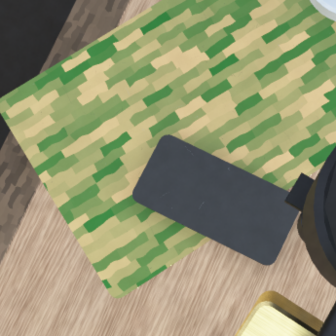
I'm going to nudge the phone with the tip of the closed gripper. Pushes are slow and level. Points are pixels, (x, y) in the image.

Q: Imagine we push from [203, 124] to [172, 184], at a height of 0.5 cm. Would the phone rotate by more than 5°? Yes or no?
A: Yes
